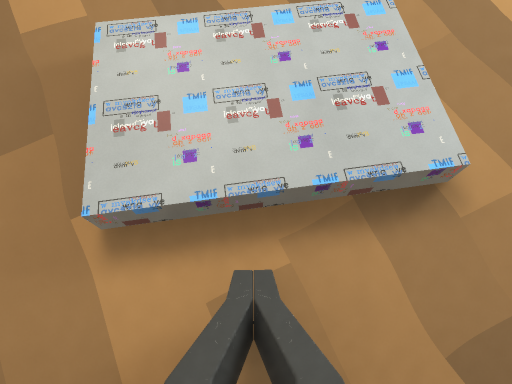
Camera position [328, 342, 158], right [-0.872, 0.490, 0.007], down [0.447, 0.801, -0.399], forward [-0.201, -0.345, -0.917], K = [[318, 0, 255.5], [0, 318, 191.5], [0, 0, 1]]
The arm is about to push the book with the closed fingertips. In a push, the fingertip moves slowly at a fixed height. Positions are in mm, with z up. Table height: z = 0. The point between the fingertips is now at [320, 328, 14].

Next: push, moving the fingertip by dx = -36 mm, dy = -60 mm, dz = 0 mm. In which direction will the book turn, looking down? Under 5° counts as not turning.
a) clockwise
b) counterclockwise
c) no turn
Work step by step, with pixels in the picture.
The push goes from [253, 289] to [257, 150].
In the picture, it goes mostly up.
The center of mass is at [262, 98].
The push's line passes through the center of mass.
Pushing up, through the center of mass, slides it with almost no turn.
Answer: c
